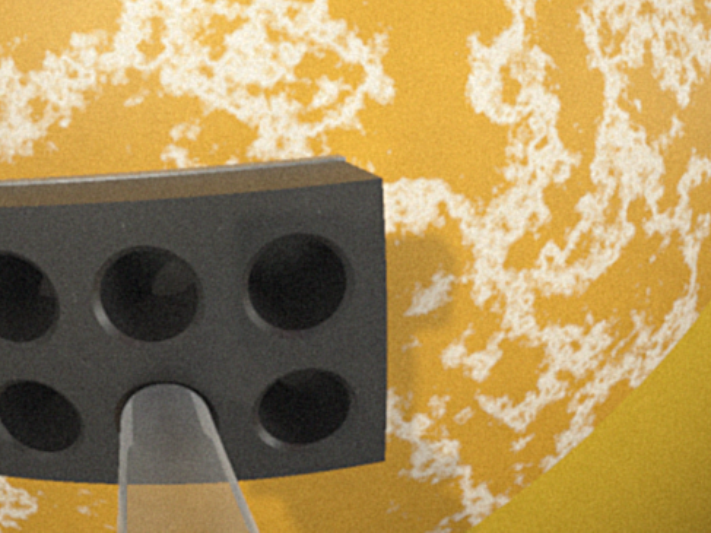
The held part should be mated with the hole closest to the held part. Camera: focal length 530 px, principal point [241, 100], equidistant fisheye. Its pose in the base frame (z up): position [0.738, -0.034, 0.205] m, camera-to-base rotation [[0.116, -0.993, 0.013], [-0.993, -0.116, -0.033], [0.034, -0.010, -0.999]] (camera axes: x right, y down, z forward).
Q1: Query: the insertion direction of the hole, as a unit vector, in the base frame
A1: [0.00, 0.00, -1.00]
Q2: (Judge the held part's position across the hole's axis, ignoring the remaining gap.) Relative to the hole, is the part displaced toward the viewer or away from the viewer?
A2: Toward the viewer
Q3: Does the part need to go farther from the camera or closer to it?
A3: Farther from the camera, by 4.5 mm.
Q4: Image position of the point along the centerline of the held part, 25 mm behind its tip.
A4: [172, 458]
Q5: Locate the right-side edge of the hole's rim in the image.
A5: [212, 431]
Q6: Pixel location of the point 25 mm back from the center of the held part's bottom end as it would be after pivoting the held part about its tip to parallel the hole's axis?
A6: [157, 474]
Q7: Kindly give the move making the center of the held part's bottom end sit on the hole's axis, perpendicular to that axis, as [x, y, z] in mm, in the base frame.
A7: [-4.5, 0.1, 0.0]
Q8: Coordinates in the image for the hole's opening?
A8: [166, 423]
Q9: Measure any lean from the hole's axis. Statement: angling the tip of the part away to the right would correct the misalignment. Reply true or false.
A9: true
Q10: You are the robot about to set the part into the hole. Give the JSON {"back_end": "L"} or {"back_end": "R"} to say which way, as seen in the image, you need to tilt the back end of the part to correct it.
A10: {"back_end": "L"}
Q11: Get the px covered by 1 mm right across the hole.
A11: 3.3
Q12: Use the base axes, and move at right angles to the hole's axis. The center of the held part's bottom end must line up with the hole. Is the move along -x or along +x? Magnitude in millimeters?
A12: -x, 4.5 mm
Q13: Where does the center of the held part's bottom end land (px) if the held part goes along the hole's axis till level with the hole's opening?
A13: [167, 412]
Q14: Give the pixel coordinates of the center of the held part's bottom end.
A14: [165, 422]
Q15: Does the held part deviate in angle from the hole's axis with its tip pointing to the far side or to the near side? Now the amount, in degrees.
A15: far side, 13°
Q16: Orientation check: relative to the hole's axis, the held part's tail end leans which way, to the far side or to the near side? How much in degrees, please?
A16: near side, 13°
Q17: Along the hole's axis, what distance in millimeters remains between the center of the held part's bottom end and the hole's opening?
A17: 6.1 mm
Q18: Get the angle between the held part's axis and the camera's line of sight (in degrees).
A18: 23°
